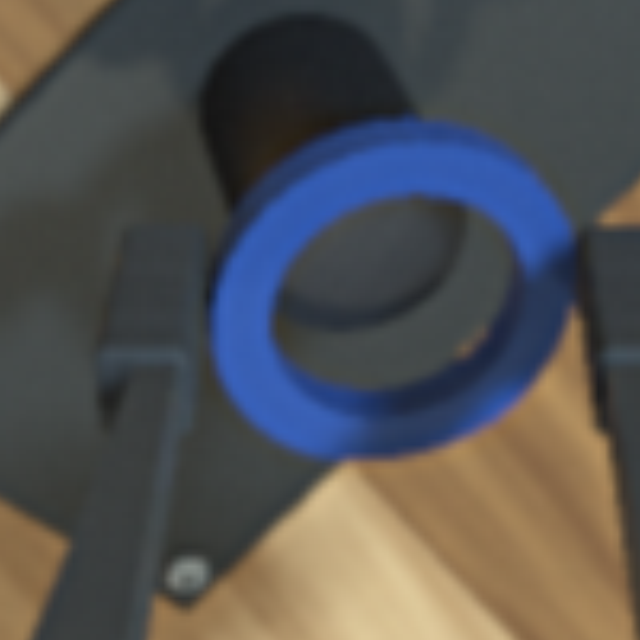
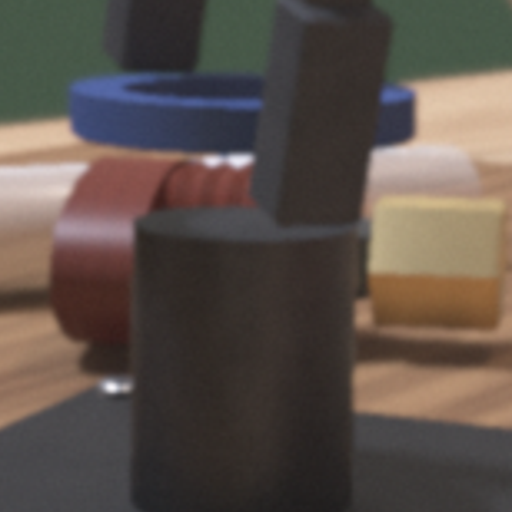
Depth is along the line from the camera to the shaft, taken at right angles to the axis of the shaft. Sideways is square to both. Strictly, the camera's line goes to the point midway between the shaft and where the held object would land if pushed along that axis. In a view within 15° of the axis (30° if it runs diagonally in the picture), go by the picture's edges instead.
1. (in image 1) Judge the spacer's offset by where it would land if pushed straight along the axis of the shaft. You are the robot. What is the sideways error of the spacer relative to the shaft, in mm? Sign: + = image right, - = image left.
+0.7 mm
